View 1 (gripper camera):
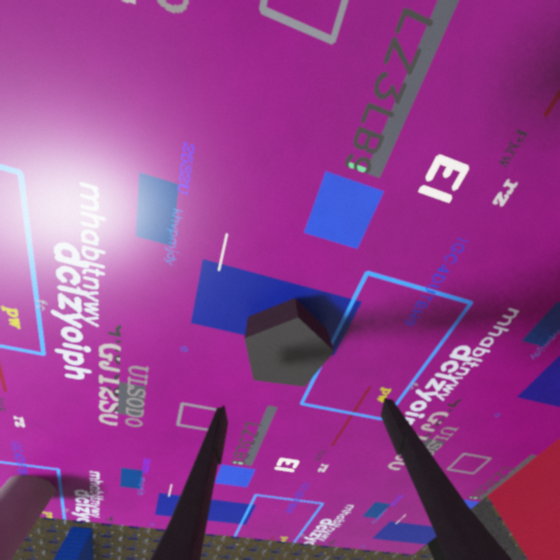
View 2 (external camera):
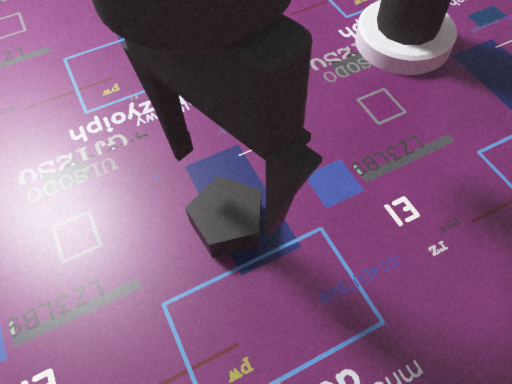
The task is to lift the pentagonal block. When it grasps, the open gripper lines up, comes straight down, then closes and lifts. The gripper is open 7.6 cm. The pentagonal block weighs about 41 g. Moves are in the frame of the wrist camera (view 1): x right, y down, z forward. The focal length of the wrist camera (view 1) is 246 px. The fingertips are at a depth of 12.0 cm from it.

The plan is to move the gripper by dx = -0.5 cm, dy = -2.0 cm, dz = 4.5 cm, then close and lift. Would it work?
Yes.

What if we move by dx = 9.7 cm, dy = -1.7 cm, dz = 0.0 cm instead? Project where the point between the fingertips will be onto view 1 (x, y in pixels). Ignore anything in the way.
[502, 375]

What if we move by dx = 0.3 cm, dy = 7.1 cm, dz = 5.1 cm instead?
[301, 473]

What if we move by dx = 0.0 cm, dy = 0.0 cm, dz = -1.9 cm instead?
[309, 435]

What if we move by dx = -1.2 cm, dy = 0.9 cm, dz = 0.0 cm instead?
[279, 428]

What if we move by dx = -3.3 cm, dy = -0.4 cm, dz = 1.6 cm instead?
[241, 387]

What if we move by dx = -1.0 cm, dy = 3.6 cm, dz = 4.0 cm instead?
[283, 433]

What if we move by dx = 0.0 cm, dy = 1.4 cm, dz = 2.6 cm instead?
[300, 411]
